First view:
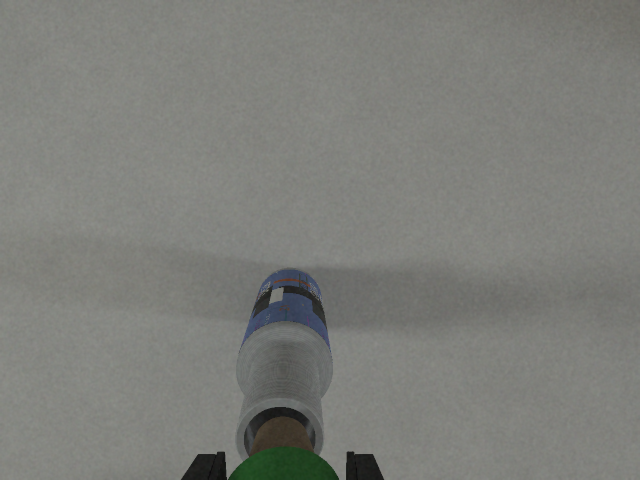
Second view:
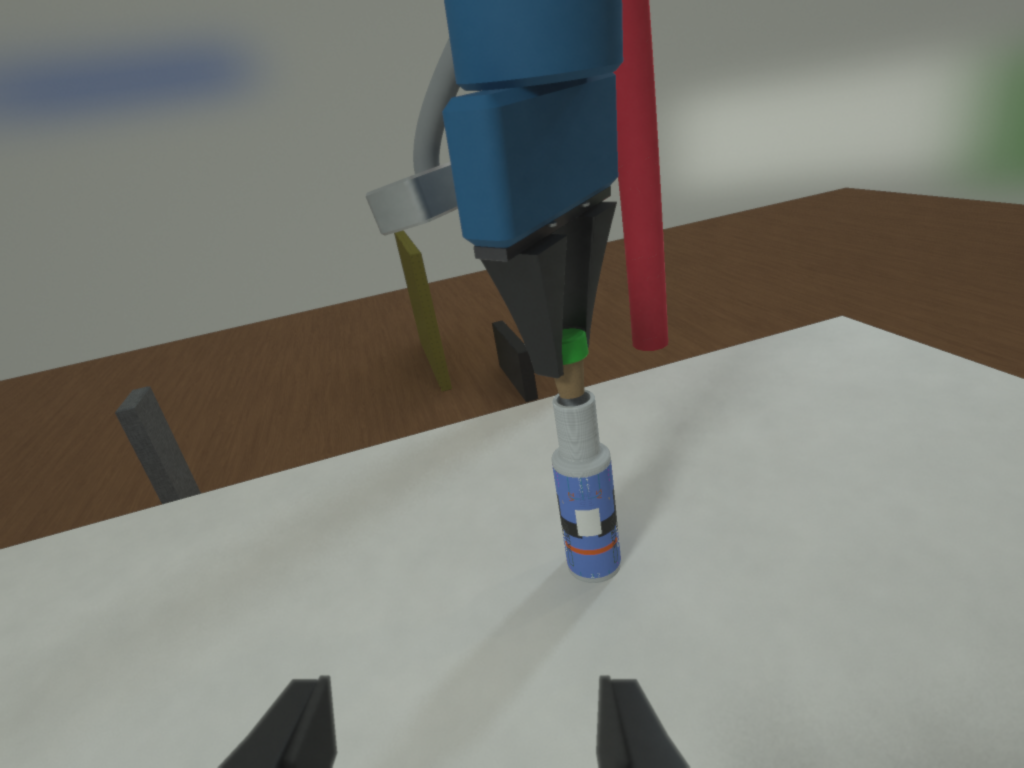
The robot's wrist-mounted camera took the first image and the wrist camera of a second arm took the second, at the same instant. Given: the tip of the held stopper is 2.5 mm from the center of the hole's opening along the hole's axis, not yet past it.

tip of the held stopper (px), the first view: x=281, y=442
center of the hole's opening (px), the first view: x=279, y=439
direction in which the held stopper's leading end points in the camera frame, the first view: [-0.10, -0.09, 0.99]
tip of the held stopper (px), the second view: x=571, y=393
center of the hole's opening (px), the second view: x=573, y=398
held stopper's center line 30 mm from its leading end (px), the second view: x=563, y=342
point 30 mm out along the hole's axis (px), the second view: x=567, y=348
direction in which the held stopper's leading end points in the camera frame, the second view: [0.19, 0.92, 0.35]
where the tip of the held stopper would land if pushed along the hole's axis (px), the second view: x=572, y=397
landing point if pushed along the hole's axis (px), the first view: x=282, y=436
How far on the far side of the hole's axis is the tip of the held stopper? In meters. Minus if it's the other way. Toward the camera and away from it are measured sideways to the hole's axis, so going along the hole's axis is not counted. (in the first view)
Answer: -0.0010
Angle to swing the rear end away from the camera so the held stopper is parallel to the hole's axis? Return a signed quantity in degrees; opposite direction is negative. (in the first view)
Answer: 5
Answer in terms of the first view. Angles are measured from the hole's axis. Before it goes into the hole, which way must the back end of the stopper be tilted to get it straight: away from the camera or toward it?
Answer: The back end must be tilted 5° away from the camera.
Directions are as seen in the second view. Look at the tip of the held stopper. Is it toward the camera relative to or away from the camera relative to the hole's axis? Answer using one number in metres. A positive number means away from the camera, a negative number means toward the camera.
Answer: 0.0010
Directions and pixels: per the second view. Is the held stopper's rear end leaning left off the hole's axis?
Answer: yes
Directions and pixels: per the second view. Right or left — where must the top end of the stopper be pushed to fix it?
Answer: It must be pushed to the right.
